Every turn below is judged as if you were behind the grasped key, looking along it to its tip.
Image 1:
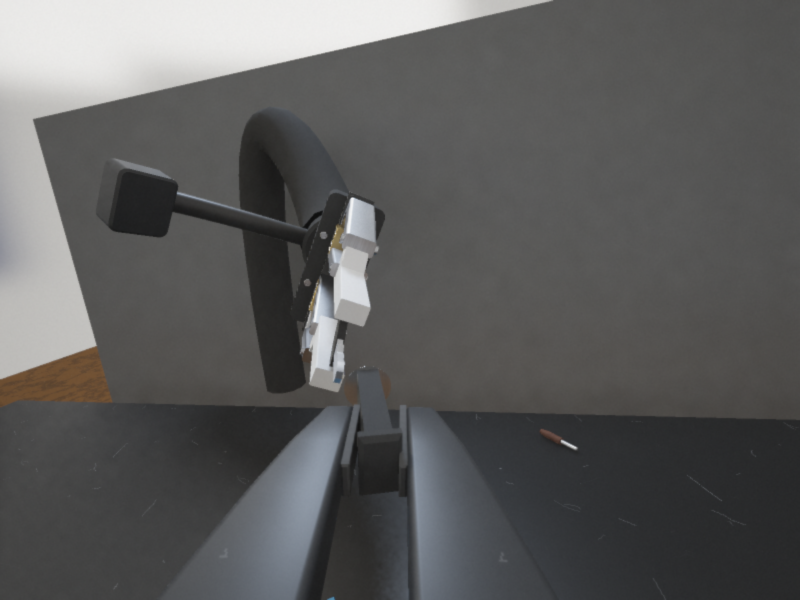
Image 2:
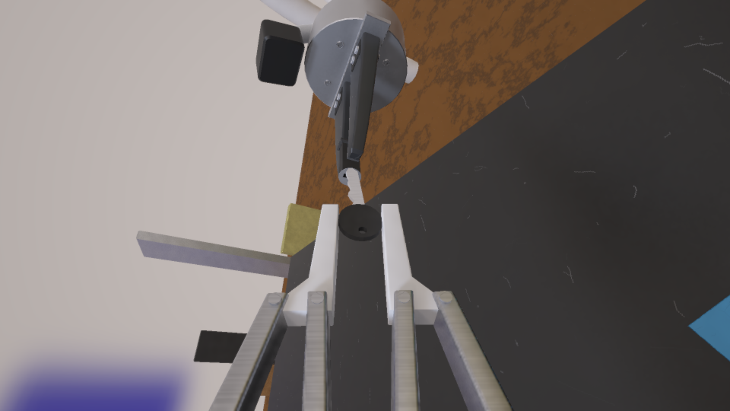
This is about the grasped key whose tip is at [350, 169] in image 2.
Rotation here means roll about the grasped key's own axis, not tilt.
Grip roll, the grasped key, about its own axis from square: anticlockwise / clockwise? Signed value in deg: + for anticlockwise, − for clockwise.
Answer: -7

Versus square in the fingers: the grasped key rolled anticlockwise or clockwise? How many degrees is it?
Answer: Clockwise, 7 degrees
